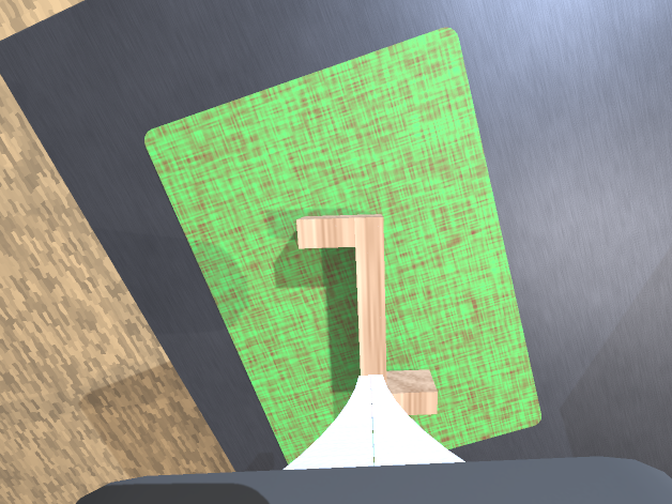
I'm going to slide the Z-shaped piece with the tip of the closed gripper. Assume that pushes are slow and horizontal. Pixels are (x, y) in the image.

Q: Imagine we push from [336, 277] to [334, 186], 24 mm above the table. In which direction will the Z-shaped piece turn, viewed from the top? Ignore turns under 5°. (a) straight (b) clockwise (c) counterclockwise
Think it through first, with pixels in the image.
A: In the image, it goes mostly up.
The center of mass is at [371, 316]. Projected to the push's height, it's at [371, 321].
The push's line passes left of the center of mass.
Pushing up, left of the center of mass, turns it clockwise.
Answer: b
